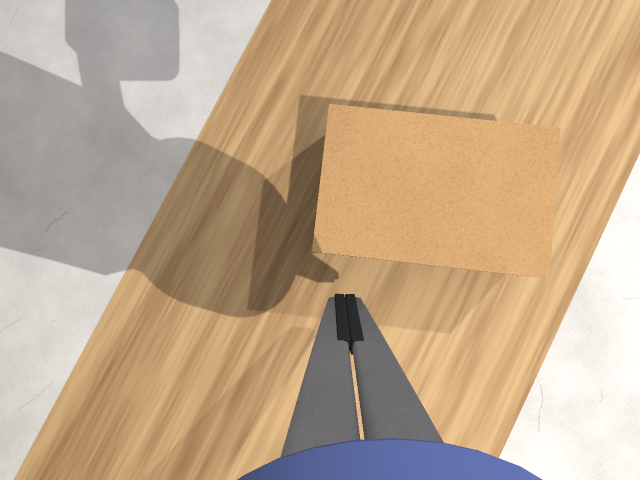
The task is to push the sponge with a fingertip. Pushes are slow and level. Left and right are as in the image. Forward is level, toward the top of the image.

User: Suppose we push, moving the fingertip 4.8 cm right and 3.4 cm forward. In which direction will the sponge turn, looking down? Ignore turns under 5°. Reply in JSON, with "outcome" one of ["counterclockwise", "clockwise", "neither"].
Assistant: {"outcome": "counterclockwise"}

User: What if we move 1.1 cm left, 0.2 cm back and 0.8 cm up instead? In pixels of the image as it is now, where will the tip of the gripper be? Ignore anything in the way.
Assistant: (322, 307)

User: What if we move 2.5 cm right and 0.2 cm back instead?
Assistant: (394, 304)

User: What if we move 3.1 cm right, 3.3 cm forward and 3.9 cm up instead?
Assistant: (441, 224)

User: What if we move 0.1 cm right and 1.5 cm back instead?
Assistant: (346, 330)

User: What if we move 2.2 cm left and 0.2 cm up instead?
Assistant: (300, 300)
